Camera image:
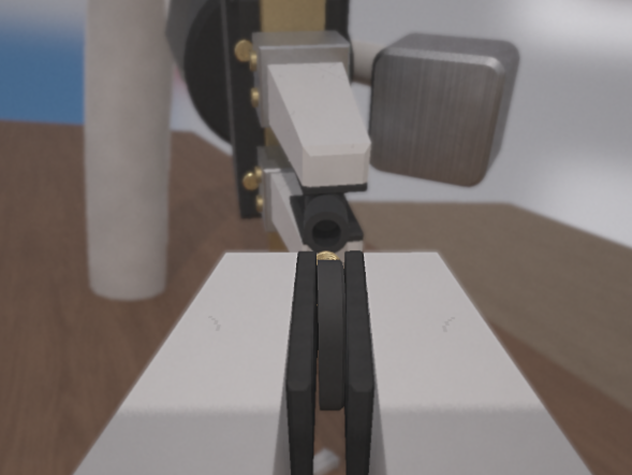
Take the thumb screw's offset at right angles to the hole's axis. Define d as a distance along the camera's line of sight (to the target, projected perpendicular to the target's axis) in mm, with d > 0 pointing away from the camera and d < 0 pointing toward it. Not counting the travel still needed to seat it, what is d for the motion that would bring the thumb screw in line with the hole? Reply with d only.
6.2
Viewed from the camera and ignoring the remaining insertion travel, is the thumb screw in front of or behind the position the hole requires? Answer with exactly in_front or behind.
in_front
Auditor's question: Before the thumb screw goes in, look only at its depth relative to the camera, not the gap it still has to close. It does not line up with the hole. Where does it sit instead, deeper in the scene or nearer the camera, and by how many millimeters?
Nearer the camera, 6.2 mm
